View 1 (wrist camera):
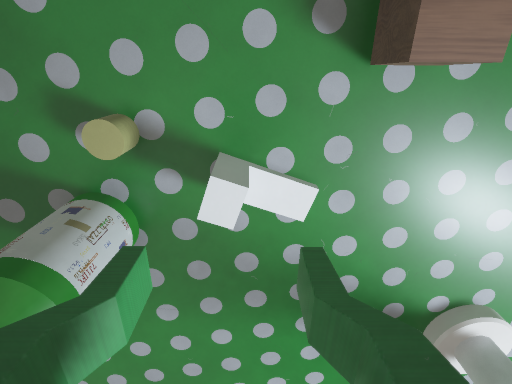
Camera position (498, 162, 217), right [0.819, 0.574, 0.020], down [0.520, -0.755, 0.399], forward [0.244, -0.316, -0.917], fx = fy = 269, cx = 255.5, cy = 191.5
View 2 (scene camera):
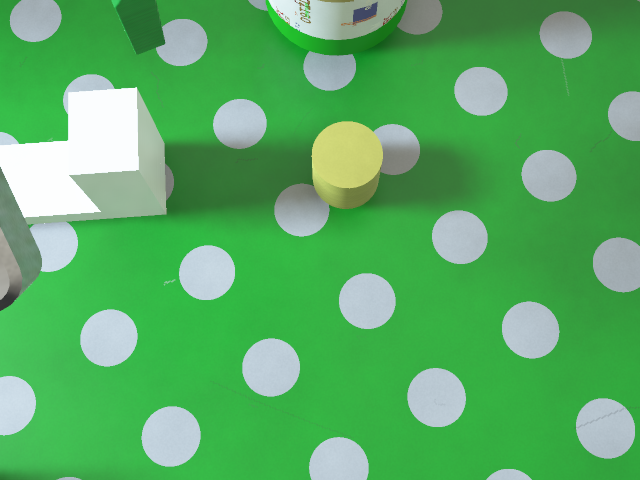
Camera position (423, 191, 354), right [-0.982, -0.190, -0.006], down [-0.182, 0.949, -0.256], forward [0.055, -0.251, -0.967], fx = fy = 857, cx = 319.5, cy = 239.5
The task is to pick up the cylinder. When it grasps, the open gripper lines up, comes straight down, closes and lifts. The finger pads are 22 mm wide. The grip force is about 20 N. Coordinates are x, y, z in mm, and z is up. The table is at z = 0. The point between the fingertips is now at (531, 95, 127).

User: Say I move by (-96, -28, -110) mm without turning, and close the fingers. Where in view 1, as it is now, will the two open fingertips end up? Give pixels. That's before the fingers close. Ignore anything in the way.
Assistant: (64, 136) and (149, 137)

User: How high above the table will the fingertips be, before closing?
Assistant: 16 mm

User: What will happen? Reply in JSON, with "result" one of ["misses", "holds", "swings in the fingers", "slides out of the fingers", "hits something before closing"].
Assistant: {"result": "holds"}
